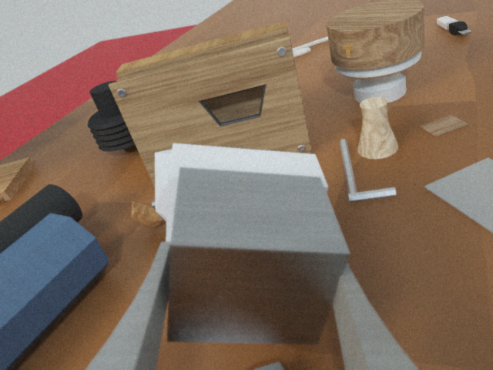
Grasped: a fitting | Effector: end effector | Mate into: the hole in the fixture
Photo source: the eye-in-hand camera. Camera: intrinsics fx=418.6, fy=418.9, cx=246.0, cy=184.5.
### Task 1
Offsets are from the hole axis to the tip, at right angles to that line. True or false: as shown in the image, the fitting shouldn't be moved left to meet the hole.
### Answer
False

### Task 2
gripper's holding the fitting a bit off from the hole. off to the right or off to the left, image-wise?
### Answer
to the right

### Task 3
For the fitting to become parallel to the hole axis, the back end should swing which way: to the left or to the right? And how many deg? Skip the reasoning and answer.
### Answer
left, 3°

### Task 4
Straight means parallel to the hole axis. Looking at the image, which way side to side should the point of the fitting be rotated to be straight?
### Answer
Right

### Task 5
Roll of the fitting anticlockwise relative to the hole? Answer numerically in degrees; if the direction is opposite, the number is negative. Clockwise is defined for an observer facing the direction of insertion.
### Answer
-21

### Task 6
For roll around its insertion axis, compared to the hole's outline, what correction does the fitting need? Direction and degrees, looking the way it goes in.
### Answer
Counterclockwise 21°

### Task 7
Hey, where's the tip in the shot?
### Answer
(238, 159)

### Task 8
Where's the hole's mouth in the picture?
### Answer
(236, 107)

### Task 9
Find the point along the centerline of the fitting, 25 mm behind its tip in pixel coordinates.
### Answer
(241, 194)

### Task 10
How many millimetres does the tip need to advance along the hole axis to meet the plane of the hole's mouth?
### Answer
60.1 mm

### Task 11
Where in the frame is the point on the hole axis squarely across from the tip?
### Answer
(235, 163)

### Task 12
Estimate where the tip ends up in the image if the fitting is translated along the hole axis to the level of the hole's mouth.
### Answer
(238, 104)
